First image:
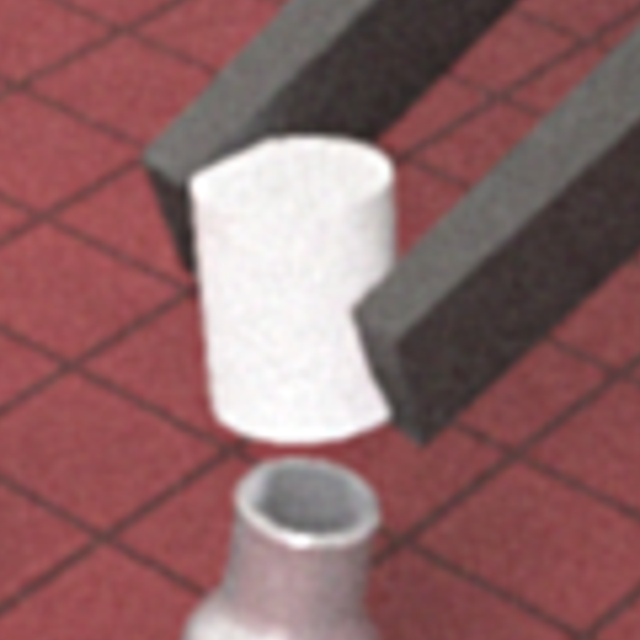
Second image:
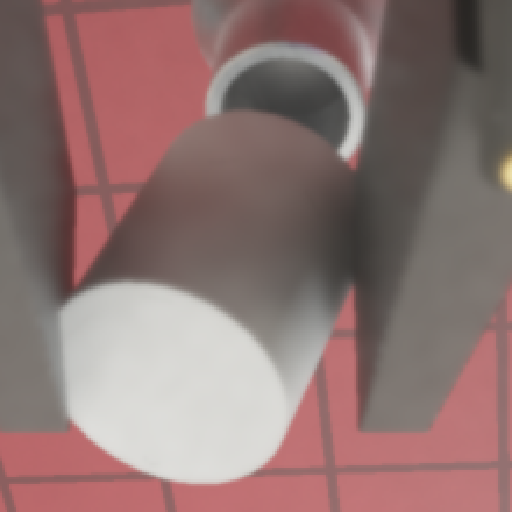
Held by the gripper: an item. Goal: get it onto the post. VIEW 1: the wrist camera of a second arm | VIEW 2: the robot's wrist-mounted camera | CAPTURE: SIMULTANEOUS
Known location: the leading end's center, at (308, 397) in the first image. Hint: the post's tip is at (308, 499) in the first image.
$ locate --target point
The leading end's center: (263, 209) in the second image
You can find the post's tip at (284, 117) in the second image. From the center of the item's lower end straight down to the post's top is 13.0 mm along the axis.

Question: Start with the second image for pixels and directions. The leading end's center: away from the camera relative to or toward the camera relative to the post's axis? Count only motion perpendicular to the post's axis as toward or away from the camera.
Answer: Away

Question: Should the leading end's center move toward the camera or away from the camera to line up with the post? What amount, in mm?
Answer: Toward, 2 mm

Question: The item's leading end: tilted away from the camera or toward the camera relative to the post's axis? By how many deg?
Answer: Toward, 3 deg

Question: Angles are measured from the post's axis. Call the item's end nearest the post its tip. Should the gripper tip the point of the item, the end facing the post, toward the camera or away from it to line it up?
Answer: Away from it

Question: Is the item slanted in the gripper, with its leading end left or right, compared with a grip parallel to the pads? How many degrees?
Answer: Right, 19 deg

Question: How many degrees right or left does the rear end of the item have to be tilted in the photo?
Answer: 13° right.

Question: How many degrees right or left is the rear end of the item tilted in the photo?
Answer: 13° left.

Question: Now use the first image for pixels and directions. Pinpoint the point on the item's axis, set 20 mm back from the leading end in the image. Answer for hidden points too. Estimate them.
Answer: (294, 218)

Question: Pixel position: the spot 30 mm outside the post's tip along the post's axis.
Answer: (348, 256)

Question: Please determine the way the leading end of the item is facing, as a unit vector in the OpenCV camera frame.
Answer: [0.13, 0.91, 0.40]

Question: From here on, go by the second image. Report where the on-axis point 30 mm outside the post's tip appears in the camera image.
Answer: (259, 315)

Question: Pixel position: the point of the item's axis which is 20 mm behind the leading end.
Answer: (184, 352)

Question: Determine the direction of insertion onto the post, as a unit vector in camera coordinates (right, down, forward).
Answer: [0.10, -0.68, 0.73]

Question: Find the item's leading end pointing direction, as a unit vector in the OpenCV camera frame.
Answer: [0.33, -0.67, 0.67]

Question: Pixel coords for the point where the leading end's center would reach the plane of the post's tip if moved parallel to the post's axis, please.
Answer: (274, 131)

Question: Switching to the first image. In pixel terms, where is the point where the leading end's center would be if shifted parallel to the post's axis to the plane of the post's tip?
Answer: (292, 500)

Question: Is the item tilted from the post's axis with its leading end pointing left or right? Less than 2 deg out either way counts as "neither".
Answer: Right
